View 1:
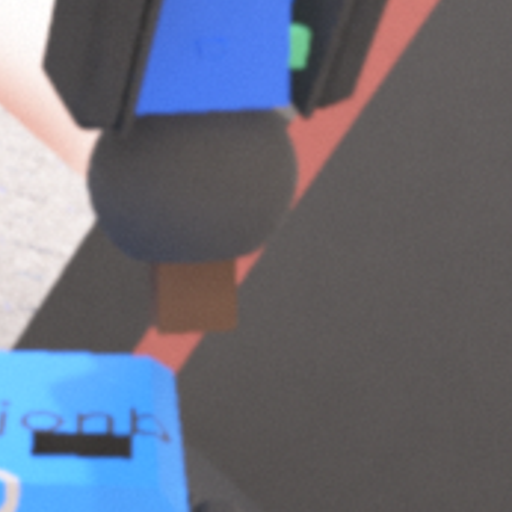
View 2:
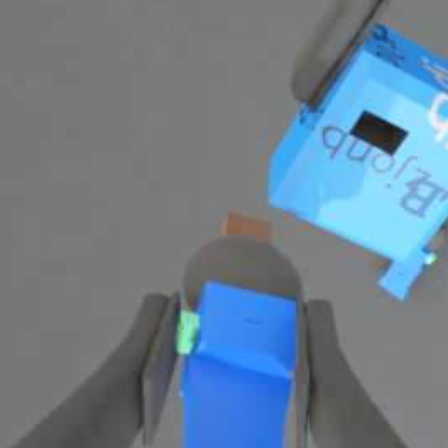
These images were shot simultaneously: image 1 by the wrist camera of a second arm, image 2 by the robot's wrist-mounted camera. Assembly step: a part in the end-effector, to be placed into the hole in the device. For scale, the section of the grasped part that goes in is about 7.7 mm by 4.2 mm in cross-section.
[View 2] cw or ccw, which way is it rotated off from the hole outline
ccw
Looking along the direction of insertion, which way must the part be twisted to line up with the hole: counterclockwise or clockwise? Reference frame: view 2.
clockwise
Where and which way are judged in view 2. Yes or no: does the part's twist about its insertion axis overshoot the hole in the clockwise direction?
No
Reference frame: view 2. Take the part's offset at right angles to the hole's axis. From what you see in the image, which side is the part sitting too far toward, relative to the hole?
The left
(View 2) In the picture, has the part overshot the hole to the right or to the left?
It has overshot to the left.
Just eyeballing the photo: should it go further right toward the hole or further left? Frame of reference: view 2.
It should go further right.
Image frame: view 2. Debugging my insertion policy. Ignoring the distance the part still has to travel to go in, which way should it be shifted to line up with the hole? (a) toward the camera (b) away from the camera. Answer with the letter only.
a
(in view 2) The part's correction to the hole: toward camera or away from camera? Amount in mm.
Toward camera, 18 mm.
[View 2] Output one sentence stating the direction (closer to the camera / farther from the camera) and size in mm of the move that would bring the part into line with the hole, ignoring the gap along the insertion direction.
Move it 18 mm closer to the camera.
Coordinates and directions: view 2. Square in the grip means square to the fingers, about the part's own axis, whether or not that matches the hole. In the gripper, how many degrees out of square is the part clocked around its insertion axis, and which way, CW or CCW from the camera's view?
16° CW
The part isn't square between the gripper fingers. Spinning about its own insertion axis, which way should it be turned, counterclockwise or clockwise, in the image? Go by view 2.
counterclockwise
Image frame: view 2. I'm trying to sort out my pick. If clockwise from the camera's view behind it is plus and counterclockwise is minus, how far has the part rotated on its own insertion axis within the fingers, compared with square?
16°
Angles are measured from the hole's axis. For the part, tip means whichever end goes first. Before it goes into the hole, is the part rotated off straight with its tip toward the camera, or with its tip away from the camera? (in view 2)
It's rotated with its tip toward the camera.
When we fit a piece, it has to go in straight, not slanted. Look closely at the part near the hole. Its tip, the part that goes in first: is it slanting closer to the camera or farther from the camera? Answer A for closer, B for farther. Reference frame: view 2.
A
